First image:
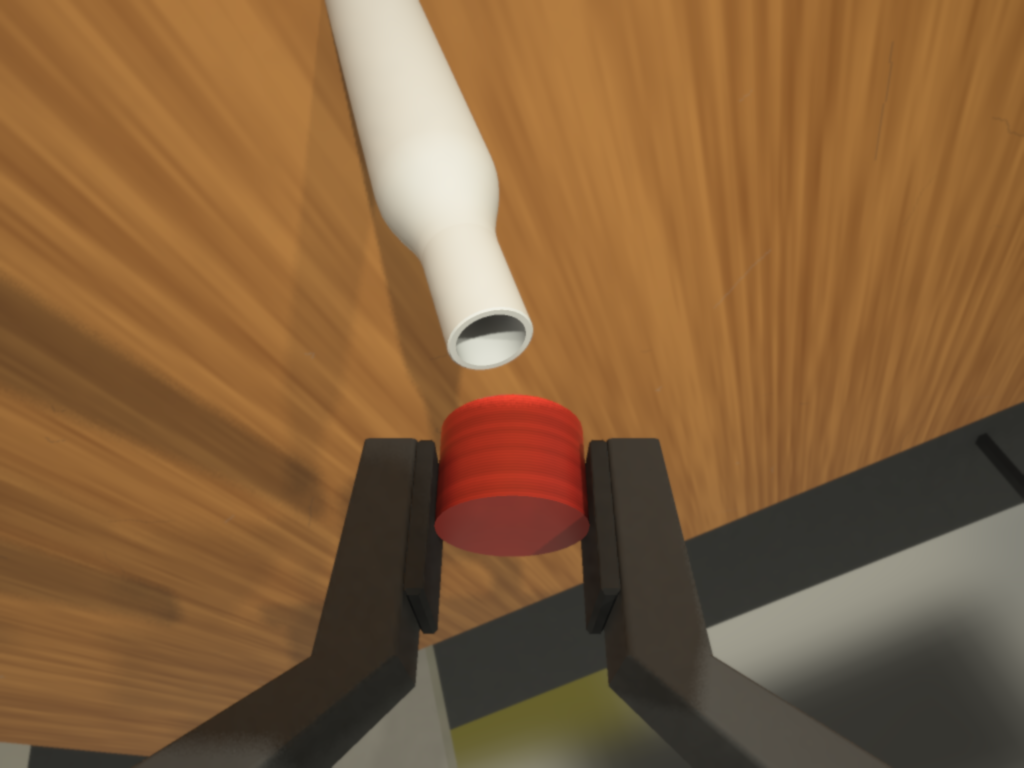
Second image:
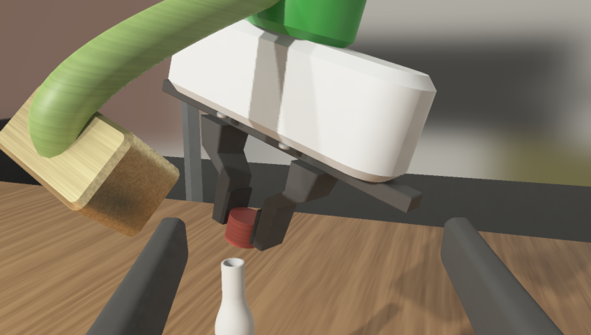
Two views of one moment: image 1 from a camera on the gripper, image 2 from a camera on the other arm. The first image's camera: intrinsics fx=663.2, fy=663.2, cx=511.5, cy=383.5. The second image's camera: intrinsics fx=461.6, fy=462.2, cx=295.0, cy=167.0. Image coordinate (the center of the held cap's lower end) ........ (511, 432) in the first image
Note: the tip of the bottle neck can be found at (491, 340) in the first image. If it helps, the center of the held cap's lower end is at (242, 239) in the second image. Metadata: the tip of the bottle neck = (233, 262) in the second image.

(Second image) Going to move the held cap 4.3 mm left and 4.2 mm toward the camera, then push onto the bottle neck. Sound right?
No. Swing the held cap's back end 14 degrees left and 9 degrees away from the camera, pivoting on its leading end. Then make that move, and guide it straight on.
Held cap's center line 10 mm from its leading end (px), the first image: (511, 513)
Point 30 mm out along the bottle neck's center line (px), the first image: (576, 581)
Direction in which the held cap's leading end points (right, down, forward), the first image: [0.00, -0.82, 0.57]
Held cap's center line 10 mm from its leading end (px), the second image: (247, 219)
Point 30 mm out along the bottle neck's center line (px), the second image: (231, 196)
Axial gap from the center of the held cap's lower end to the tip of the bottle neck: 9.0 mm
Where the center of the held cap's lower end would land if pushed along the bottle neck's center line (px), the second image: (242, 258)
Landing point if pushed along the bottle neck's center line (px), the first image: (492, 374)
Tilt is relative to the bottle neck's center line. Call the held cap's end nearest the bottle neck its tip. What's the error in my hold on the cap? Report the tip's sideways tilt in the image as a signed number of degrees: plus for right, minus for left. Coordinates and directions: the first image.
16°
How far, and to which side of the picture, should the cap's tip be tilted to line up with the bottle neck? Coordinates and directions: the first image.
16° to the left
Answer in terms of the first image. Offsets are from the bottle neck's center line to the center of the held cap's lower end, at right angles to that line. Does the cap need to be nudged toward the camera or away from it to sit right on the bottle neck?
Toward it
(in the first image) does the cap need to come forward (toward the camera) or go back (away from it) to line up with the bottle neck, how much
forward, 5.9 mm
